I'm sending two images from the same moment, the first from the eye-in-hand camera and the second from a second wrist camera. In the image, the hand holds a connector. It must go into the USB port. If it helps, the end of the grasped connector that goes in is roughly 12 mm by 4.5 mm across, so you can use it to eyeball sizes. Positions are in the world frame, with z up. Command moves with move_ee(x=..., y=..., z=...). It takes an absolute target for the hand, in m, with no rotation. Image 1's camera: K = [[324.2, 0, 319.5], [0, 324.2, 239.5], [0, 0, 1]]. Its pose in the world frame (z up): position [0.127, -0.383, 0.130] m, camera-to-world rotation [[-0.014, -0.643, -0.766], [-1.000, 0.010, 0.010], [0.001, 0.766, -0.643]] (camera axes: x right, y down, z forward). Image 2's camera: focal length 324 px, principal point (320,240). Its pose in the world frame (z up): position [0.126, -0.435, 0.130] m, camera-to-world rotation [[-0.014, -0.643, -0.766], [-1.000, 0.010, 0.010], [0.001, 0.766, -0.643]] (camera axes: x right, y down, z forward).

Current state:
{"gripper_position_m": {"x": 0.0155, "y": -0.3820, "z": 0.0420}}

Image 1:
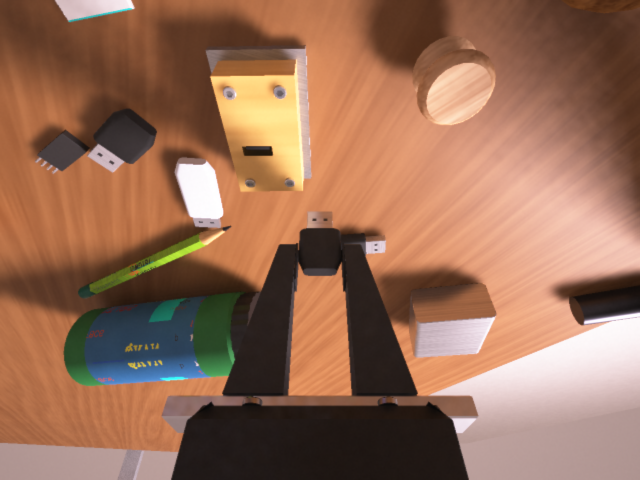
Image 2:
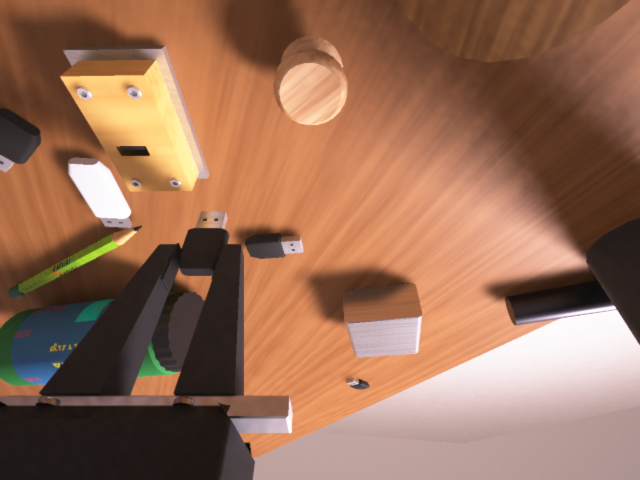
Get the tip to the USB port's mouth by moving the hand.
move_ee(x=0.0498, y=-0.3569, z=0.0388)

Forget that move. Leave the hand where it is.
move_ee(x=0.0155, y=-0.3820, z=0.0420)
